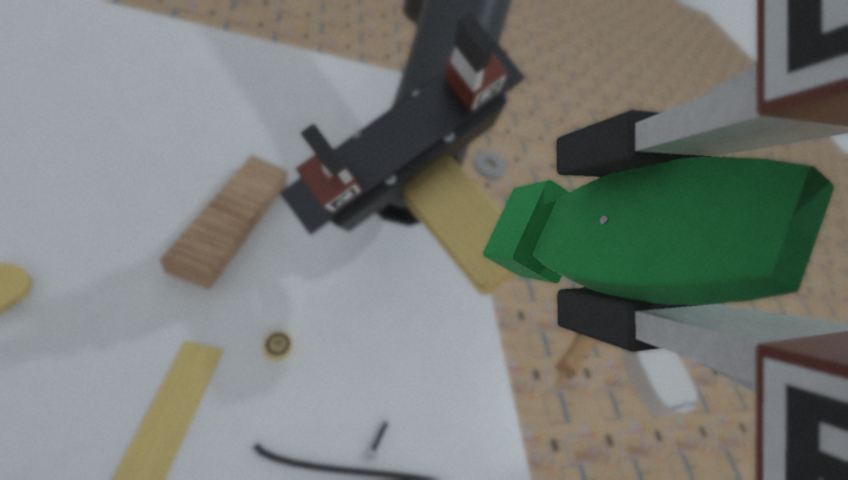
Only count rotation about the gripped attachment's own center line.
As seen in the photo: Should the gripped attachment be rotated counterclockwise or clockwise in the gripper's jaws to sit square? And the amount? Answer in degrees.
Counterclockwise, 28.3°
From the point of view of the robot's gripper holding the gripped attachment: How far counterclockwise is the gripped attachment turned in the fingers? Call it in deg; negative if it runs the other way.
-28.3
